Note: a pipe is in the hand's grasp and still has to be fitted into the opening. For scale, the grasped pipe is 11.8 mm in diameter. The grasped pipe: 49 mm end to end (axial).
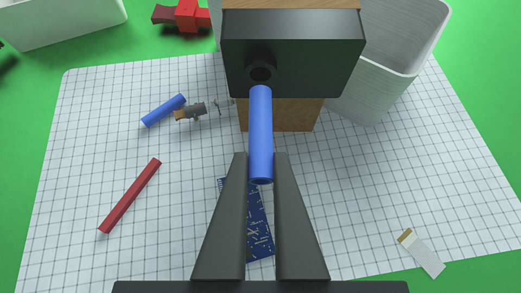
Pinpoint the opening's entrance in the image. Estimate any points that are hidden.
[260, 74]
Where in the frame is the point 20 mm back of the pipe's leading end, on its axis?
[260, 124]
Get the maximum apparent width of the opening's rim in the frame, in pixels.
22
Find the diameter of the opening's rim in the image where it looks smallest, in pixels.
15
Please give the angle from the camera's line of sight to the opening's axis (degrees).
49
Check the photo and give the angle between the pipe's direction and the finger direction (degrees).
9
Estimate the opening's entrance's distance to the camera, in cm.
14.3 cm
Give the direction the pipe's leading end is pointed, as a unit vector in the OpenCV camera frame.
[0.00, -0.91, 0.42]
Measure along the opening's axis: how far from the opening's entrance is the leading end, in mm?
11.8 mm
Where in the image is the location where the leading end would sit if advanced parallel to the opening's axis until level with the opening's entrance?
[260, 74]
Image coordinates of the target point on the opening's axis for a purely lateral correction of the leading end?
[260, 92]
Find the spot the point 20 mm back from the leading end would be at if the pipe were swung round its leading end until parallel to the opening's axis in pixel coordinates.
[260, 124]
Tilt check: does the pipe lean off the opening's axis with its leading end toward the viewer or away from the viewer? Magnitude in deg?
0°
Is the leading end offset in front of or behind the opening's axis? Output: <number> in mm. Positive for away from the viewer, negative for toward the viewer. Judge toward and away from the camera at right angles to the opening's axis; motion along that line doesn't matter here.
0.0
